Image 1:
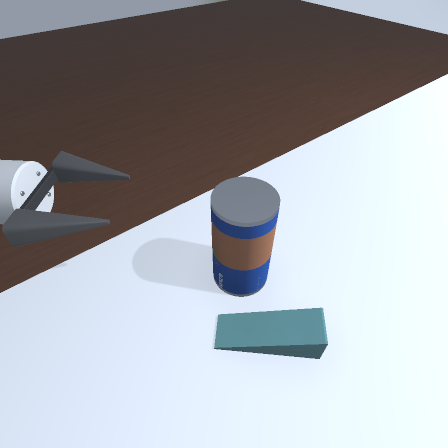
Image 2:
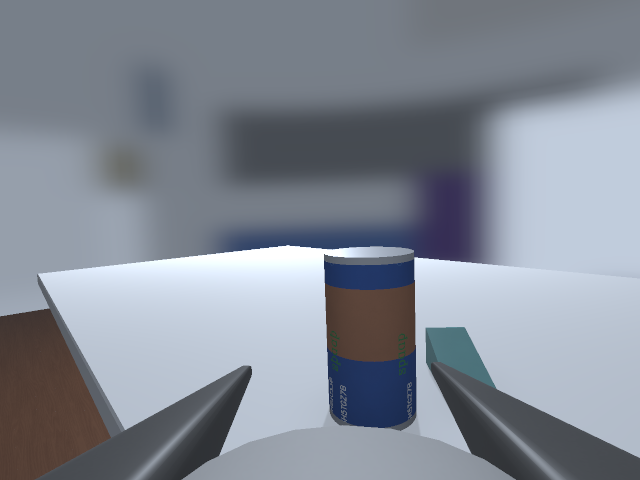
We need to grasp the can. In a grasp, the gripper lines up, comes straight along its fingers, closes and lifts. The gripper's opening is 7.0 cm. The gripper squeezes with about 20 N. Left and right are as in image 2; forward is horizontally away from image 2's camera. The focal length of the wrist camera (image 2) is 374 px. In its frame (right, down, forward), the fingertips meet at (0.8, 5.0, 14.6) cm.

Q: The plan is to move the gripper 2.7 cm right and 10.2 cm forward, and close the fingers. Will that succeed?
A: No
